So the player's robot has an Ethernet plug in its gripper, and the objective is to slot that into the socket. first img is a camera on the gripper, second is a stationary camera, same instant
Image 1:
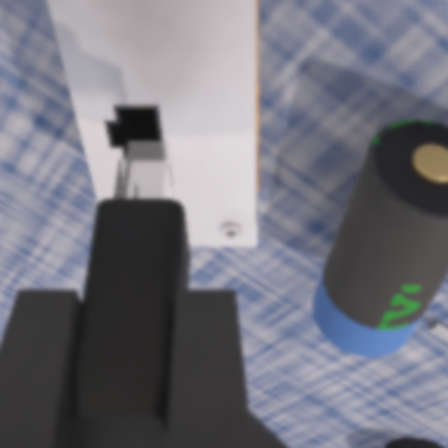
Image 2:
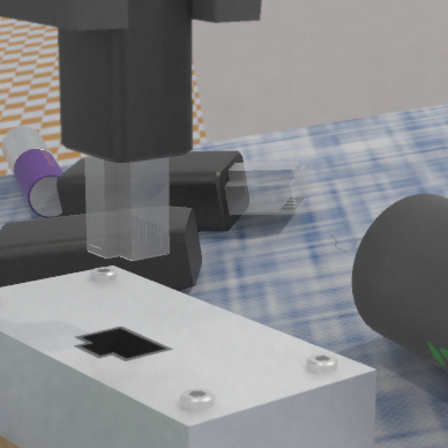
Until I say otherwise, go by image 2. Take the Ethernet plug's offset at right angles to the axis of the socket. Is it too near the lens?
No

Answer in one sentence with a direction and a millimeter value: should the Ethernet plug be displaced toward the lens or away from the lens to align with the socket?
It should be displaced 5.3 mm toward the lens.

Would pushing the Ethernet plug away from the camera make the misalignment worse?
Yes

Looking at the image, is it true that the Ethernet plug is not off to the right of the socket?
No

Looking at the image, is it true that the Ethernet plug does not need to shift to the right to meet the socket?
Yes

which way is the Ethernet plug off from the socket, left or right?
right
